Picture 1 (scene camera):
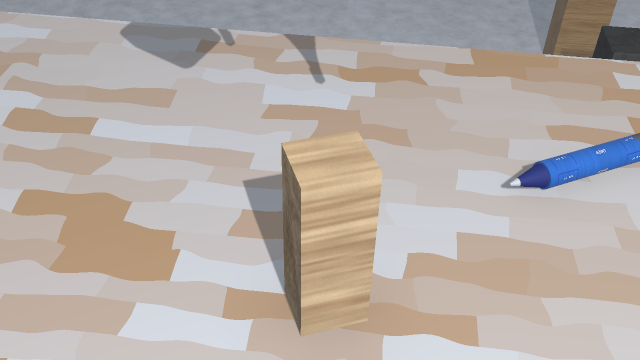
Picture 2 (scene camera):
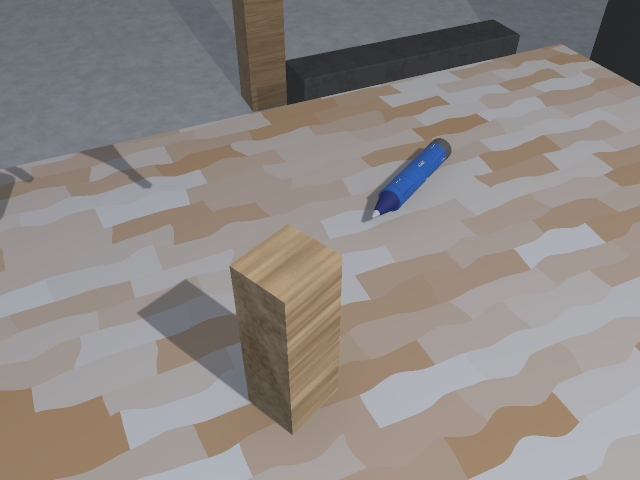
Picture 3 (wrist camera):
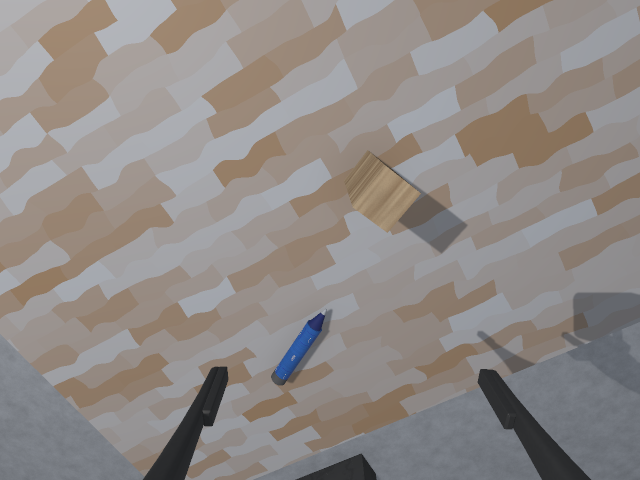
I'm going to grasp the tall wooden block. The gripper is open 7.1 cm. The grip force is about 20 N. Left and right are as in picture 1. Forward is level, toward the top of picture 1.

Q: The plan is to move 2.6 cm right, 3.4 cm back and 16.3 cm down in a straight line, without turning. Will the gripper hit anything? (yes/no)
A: no
